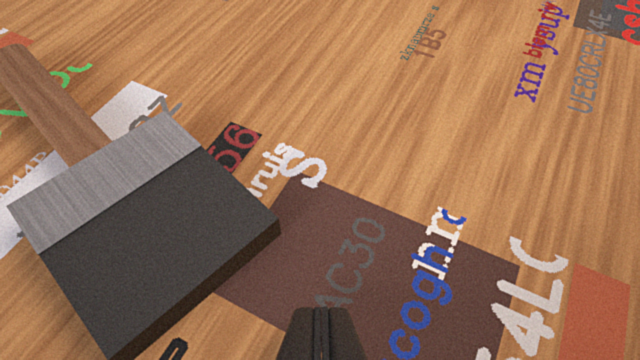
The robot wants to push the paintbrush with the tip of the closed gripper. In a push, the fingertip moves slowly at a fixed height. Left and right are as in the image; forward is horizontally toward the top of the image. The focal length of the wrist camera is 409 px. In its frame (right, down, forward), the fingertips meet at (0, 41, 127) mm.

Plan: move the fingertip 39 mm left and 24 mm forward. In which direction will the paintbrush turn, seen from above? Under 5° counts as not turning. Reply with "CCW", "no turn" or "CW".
no turn

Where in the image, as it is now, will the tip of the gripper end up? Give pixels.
(208, 242)
